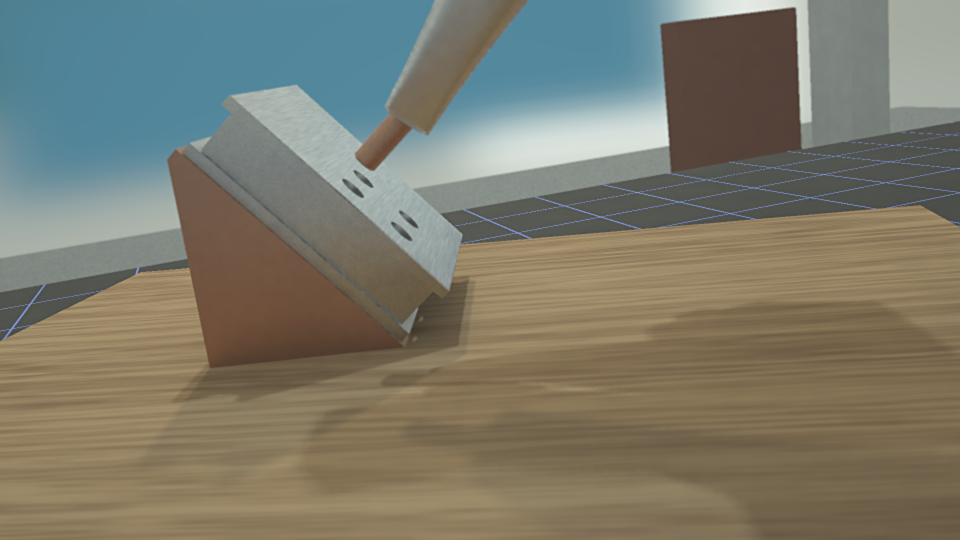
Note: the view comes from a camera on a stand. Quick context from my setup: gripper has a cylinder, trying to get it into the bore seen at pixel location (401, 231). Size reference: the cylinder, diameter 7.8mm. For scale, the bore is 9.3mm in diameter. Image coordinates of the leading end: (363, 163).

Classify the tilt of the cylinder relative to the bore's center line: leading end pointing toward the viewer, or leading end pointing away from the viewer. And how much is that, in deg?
Toward, 2°
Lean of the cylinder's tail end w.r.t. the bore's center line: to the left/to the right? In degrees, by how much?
0°
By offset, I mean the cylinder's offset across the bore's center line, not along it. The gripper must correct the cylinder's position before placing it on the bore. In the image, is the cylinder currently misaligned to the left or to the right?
To the left
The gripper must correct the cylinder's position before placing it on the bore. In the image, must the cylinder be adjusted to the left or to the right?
To the right
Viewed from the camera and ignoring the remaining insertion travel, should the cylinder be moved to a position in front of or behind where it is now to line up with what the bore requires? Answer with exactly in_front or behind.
behind
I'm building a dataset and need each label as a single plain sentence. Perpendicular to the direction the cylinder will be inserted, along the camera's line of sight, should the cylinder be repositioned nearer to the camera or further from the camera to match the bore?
It should be repositioned further from the camera.
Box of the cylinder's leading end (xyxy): [354, 156, 371, 170]
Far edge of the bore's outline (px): (403, 228)
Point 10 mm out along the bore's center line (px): (421, 209)
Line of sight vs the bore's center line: 77°
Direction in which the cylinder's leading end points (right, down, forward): [-0.68, 0.72, 0.15]
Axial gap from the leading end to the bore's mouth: 13 mm
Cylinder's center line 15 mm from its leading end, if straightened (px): (396, 126)
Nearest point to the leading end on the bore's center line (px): (427, 203)
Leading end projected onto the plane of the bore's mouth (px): (335, 194)
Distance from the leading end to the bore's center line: 32 mm
